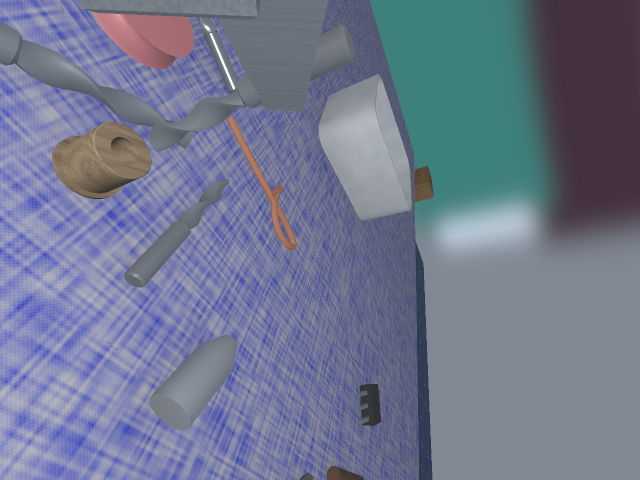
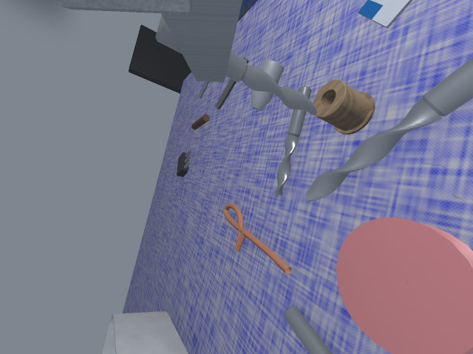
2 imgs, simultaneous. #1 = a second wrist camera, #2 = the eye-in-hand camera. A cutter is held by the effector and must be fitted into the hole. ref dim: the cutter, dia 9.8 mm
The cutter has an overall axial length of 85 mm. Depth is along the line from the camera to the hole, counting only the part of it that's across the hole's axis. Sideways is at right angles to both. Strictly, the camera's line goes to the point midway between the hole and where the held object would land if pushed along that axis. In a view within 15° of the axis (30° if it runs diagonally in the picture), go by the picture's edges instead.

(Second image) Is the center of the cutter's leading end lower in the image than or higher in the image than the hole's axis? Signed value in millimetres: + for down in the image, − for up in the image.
8.8
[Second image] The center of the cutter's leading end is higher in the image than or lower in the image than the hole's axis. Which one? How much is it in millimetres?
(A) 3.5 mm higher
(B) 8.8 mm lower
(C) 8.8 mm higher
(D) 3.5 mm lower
B
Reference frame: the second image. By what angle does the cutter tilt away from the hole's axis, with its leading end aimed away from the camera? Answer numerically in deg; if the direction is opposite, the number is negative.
0
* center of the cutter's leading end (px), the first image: (154, 139)
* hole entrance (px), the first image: (125, 150)
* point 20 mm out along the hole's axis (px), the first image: (159, 133)
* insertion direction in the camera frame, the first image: [-0.88, 0.19, 0.43]
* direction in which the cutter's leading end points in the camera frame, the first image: [-0.88, 0.19, 0.43]
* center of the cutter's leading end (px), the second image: (312, 109)
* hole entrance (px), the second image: (327, 98)
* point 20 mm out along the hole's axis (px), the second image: (302, 83)
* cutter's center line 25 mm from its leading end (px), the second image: (278, 91)
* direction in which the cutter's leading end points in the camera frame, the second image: [0.85, 0.23, 0.48]
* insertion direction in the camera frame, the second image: [0.85, 0.23, 0.48]
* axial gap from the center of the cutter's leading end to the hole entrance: 7.0 mm
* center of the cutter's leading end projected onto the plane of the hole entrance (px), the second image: (320, 114)
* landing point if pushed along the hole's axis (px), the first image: (143, 145)
